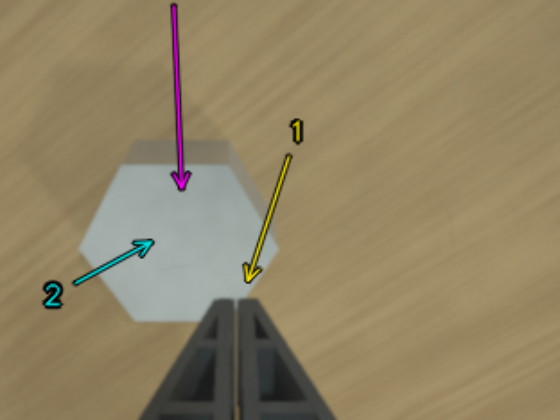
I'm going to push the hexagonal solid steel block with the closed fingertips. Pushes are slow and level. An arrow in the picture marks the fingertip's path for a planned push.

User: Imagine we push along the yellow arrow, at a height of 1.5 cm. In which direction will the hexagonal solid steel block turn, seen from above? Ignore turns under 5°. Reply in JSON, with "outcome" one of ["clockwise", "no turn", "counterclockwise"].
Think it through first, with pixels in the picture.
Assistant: The push goes from [288, 156] to [247, 280].
In the picture, it goes mostly down.
The center of mass is at [181, 231].
The push's line passes right of the center of mass.
Pushing down, right of the center of mass, turns it clockwise.
Answer: {"outcome": "clockwise"}
